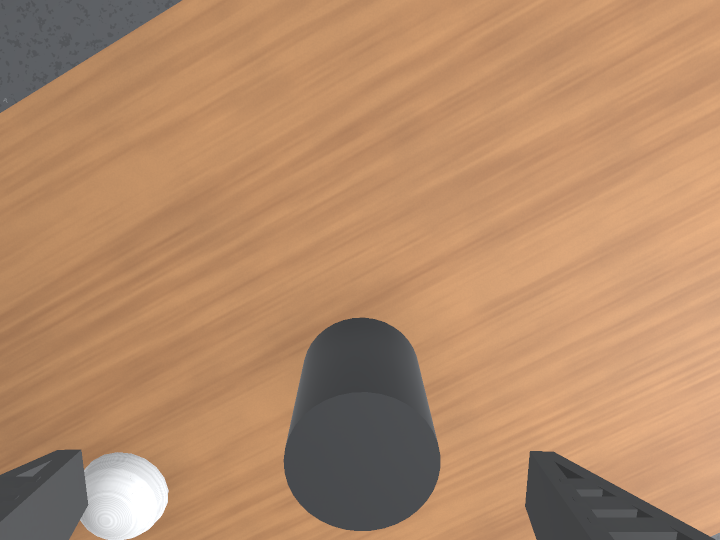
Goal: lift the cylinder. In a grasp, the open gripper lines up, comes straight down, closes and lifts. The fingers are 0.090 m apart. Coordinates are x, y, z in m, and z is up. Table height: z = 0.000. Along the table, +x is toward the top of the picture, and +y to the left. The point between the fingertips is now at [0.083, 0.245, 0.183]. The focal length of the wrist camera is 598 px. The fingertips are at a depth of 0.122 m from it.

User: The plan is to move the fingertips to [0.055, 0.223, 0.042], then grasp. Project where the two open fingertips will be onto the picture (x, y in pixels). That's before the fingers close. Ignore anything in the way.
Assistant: [281, 346] and [484, 347]

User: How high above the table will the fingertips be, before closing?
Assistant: 0.042 m

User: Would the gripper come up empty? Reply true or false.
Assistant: true

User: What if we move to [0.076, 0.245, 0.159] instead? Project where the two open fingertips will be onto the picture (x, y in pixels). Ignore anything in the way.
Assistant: [132, 444] and [498, 445]

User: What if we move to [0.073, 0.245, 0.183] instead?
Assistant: [90, 522] and [523, 523]

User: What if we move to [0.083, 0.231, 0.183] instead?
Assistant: [155, 477] and [598, 479]

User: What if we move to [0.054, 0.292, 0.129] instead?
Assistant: [20, 459] and [317, 460]

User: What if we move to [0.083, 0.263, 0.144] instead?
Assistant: [81, 391] and [419, 393]

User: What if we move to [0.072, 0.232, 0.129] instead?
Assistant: [215, 402] and [519, 403]

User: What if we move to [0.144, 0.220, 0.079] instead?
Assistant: [270, 147] and [529, 148]
